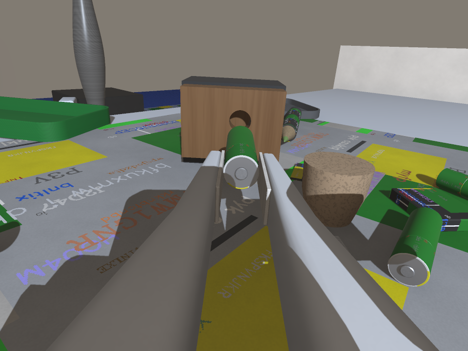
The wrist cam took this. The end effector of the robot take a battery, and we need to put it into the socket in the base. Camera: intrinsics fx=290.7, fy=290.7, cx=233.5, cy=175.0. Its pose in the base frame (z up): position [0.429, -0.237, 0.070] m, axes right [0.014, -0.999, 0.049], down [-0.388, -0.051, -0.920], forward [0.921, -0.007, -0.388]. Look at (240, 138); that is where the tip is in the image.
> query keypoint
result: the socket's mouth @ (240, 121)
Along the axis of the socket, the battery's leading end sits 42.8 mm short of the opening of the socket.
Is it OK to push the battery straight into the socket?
Yes. It's lined up and straight, so push it straight in.
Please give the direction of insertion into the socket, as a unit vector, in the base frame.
[1.00, 0.00, 0.00]
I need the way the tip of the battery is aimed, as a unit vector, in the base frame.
[1.00, 0.00, 0.00]
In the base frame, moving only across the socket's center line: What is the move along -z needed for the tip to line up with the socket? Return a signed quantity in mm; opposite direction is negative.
-0.2
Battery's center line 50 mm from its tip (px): (241, 173)
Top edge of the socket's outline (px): (240, 110)
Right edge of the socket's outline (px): (251, 121)
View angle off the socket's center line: 12.3°
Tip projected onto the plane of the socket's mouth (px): (239, 121)
